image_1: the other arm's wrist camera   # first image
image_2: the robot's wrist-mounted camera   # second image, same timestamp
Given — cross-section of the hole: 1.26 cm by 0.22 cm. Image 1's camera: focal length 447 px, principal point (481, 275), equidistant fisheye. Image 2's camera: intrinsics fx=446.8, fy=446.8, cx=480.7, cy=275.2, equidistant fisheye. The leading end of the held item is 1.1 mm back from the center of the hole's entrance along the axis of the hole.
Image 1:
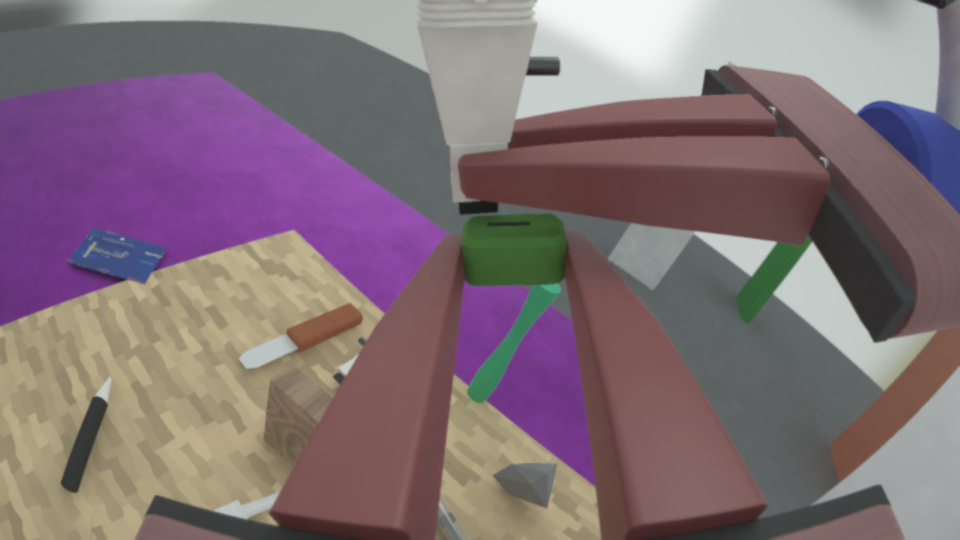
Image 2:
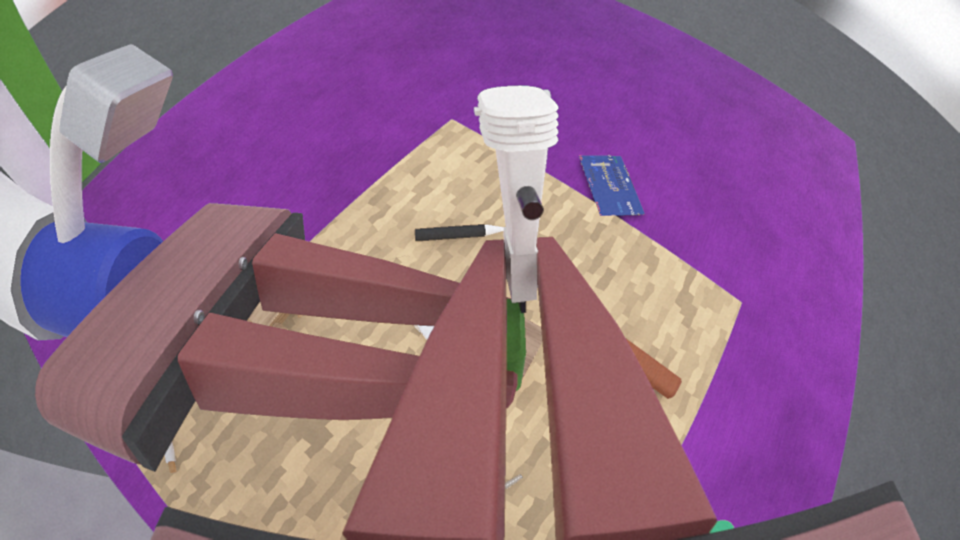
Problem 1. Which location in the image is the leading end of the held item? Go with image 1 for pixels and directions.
(478, 212)
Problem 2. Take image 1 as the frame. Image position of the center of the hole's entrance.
(508, 223)
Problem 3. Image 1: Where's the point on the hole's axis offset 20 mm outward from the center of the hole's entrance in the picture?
(506, 162)
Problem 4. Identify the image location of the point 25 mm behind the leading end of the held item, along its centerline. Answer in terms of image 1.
(477, 140)
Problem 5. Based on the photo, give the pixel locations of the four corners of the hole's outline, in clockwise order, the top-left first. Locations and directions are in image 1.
(488, 222), (529, 221), (529, 225), (487, 226)
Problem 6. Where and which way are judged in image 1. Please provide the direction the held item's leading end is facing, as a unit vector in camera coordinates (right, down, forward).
[0.01, 0.73, 0.68]
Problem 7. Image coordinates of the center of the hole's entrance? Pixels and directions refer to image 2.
(502, 320)
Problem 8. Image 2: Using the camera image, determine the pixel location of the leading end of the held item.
(520, 302)
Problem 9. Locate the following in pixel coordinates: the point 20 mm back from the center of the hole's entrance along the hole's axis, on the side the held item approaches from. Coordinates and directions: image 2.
(507, 268)
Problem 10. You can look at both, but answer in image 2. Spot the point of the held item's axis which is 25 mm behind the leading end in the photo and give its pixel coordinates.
(519, 240)
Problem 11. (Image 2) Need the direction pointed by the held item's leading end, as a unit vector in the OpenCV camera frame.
[0.06, 0.80, 0.60]
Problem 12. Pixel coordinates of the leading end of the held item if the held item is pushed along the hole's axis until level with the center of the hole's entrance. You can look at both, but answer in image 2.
(520, 304)
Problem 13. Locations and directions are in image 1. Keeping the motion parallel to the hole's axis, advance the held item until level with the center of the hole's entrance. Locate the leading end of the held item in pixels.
(478, 215)
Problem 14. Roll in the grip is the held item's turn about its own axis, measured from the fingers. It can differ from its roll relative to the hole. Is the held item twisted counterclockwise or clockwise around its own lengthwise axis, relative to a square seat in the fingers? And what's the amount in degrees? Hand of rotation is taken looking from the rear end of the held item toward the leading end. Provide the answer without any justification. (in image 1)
8° counterclockwise
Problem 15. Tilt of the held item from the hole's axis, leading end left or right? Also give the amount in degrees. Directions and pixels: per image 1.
3° left
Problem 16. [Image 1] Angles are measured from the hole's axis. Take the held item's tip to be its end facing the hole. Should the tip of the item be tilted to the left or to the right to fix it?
The tip should be tilted to the right.
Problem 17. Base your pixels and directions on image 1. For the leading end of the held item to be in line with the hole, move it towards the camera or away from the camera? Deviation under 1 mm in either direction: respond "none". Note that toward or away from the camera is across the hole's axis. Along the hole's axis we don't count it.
Towards
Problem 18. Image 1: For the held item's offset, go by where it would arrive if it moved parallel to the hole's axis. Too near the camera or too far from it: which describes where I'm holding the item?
Too far from it.
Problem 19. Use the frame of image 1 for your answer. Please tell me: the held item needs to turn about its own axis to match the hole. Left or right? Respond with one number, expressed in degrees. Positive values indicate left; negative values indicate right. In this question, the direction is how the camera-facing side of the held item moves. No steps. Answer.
8
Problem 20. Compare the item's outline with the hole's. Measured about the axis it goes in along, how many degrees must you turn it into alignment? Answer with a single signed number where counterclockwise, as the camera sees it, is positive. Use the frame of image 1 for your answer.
-8 degrees
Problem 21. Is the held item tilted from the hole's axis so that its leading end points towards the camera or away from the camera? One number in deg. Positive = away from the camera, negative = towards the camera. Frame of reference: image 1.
6
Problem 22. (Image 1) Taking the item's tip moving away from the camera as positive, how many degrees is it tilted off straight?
6°
